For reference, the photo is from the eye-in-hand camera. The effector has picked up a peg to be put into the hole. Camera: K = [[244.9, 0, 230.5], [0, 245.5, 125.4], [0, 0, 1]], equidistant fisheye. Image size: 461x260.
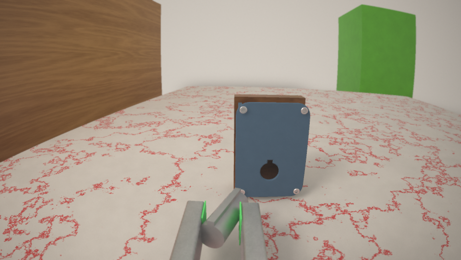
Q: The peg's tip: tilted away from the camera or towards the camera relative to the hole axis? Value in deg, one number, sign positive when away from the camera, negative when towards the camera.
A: 7

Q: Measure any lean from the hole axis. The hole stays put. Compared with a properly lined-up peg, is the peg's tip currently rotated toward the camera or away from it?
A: The tip is rotated 7° away from the camera.

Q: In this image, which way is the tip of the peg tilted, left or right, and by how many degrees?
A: Right, 19 degrees

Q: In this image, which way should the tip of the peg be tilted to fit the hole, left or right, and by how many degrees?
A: Left, 19 degrees
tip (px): x=237, y=201
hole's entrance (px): x=269, y=171
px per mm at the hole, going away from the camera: 1.1
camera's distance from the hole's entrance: 20.0 cm
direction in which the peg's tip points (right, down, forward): [0.35, -0.18, 0.92]
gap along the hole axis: 42.4 mm
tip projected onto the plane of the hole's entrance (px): x=236, y=173
